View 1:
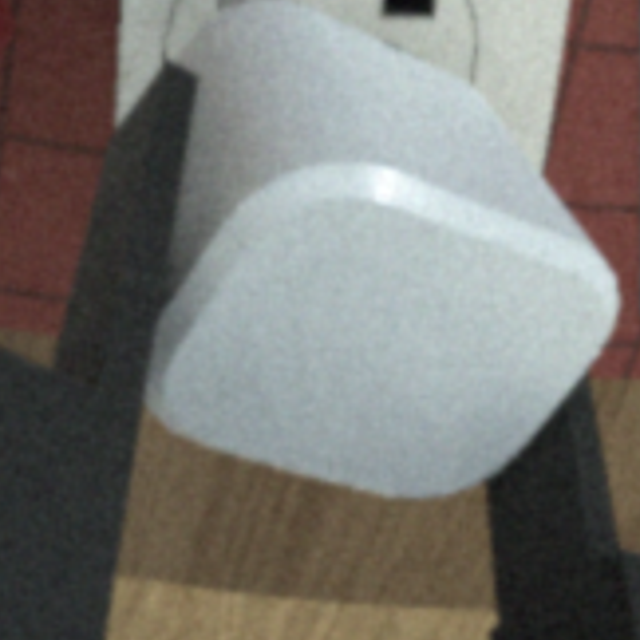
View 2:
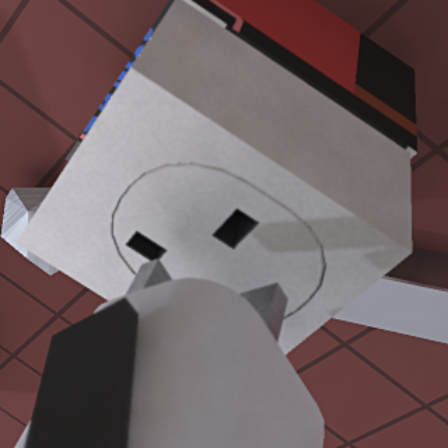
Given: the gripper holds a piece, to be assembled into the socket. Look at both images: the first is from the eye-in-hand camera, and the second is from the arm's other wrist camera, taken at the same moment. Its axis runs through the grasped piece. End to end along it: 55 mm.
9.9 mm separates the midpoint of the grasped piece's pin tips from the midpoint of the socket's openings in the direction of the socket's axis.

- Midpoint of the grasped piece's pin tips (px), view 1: (283, 86)
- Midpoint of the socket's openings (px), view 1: (322, 62)
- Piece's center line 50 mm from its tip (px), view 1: (379, 329)
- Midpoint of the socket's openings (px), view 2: (214, 250)
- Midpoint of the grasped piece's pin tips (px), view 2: (230, 304)
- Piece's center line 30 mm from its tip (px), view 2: (184, 433)
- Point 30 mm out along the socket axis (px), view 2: (176, 373)
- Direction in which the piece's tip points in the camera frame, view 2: [0.30, -0.44, 0.85]
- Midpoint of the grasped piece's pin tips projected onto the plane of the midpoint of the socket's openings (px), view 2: (239, 267)
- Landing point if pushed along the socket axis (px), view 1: (276, 57)
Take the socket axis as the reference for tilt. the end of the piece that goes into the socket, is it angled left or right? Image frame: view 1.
left
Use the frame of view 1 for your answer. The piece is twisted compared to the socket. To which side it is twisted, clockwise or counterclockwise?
Clockwise
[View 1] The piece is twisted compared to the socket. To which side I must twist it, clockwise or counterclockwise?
Counterclockwise
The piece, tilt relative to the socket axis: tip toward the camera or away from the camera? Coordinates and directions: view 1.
Toward
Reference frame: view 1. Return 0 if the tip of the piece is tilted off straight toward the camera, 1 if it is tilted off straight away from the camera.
0
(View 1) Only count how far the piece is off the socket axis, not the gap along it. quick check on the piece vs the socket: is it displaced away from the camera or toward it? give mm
toward the camera, 2.4 mm
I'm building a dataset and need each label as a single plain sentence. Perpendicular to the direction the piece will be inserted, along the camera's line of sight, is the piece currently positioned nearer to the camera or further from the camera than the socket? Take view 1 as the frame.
It is positioned nearer to the camera.
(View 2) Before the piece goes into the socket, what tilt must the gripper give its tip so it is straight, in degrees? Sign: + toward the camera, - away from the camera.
+4.5°
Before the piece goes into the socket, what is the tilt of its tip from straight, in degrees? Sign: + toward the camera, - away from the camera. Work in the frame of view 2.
-4.5°
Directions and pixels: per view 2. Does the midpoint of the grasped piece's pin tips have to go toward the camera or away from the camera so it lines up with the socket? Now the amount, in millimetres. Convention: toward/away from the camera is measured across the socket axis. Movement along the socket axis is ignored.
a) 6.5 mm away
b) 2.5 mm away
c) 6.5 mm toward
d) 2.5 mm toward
d
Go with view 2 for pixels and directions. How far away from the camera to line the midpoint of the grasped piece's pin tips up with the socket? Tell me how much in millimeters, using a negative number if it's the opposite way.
-2.5
